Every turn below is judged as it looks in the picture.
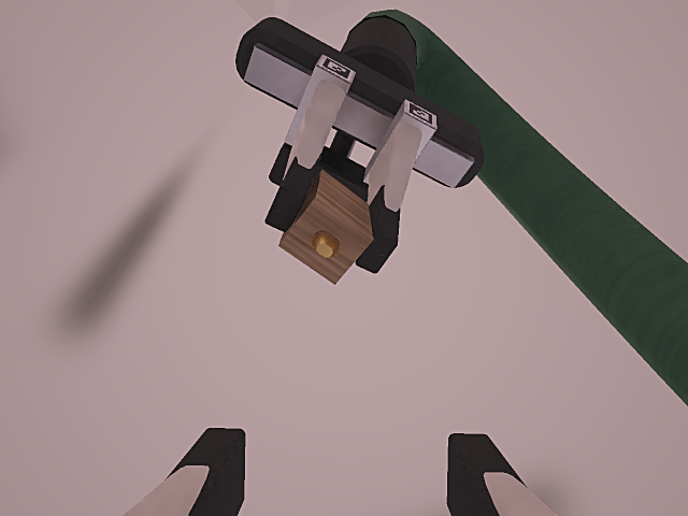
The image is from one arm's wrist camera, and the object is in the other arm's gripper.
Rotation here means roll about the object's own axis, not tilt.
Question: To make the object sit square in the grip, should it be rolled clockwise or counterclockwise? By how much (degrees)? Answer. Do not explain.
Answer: Counterclockwise, 11°
